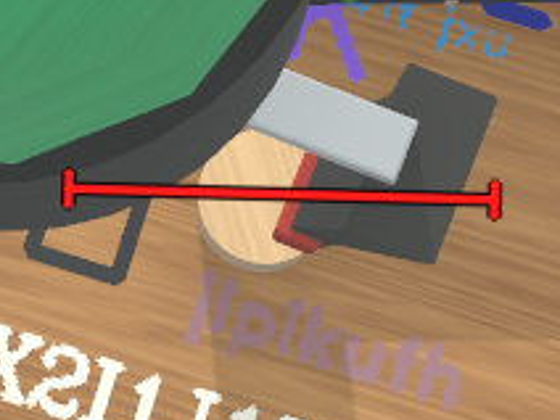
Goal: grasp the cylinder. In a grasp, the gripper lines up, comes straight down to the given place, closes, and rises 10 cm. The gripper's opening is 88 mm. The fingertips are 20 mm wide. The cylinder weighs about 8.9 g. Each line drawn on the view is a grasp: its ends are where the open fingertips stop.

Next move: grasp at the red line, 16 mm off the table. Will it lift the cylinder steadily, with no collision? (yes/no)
yes
